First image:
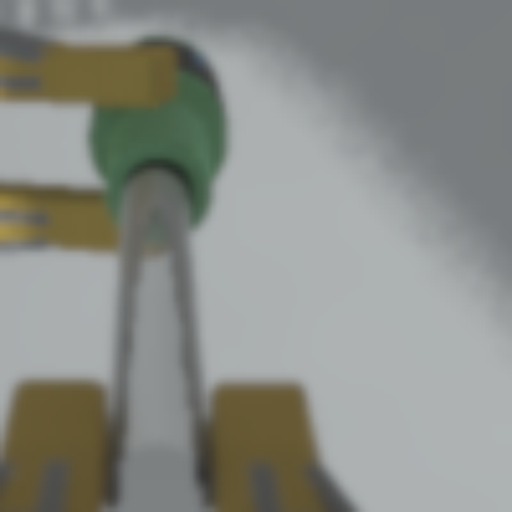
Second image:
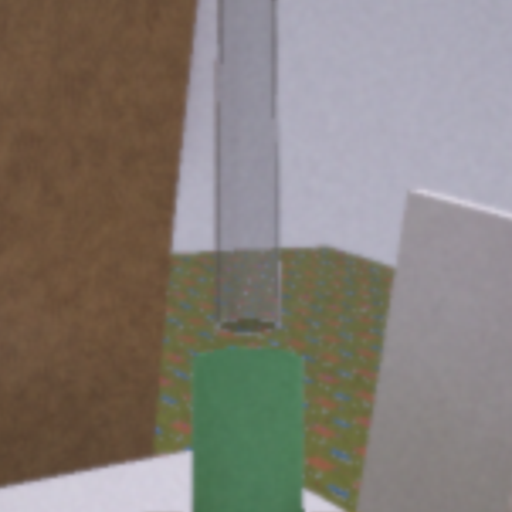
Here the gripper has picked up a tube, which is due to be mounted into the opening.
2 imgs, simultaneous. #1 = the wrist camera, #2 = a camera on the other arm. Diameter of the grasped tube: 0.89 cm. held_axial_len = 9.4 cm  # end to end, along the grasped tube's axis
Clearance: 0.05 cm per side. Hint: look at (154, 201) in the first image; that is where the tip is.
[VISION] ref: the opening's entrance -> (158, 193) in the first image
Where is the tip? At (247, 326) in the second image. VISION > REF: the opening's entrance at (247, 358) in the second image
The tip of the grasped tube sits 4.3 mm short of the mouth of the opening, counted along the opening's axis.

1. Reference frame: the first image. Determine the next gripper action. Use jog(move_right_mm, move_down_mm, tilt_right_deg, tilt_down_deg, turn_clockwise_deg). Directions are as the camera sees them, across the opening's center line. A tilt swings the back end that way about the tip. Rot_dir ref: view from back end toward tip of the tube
jog(0.5, -0.1, 0, 0, 0)

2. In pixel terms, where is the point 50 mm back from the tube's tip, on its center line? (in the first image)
(156, 319)

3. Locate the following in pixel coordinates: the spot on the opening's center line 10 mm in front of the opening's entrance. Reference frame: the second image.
(247, 286)

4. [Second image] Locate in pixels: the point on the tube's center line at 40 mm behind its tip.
(247, 60)

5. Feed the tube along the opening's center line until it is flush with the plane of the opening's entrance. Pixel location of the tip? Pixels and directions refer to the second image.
(248, 357)

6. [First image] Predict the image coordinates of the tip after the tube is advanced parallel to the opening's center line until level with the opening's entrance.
(155, 193)
